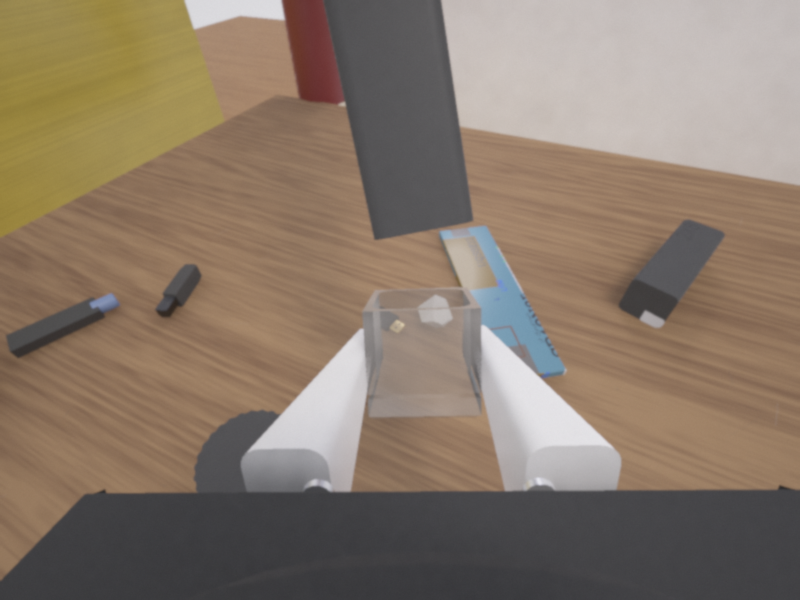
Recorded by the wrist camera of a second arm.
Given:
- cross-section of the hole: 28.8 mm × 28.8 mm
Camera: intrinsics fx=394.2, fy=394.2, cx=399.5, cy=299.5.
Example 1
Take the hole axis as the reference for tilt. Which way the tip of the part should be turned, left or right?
It should be turned to the left.
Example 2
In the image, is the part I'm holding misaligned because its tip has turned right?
Yes
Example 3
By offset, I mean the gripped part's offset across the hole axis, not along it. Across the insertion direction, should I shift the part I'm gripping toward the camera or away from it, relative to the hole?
I should shift it away from the camera.
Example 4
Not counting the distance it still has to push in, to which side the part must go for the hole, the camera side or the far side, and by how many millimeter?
To the far side, 7.5 mm.
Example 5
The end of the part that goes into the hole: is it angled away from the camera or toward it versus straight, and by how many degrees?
Away from the camera, 4°
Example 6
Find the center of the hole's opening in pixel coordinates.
[420, 297]
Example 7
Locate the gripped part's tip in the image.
[423, 226]
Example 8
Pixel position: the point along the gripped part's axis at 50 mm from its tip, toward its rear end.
[388, 31]
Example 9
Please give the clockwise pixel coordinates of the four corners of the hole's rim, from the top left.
[380, 291], [461, 288], [472, 306], [370, 309]
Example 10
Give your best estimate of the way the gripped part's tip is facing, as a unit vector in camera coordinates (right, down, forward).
[0.19, 0.95, 0.26]
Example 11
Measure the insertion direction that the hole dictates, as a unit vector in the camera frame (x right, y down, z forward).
[0.04, 0.98, 0.20]
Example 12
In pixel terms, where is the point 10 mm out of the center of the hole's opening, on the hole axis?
[419, 266]
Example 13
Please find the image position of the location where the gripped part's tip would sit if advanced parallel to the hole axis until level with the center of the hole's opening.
[425, 302]
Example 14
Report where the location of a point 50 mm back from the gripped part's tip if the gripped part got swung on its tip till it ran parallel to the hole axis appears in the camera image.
[417, 32]
